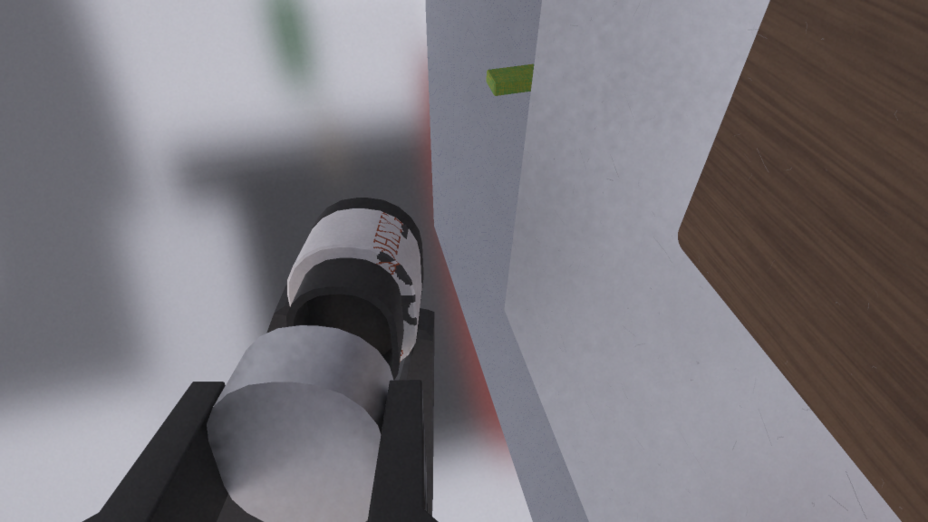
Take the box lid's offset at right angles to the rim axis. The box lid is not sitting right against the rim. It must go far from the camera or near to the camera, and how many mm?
Far from the camera, by 3 mm.
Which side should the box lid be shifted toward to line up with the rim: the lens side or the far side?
the far side
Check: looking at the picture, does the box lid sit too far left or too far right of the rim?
Too far left
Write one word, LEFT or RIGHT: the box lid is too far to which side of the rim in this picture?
LEFT
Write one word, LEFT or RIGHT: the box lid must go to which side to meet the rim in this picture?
RIGHT
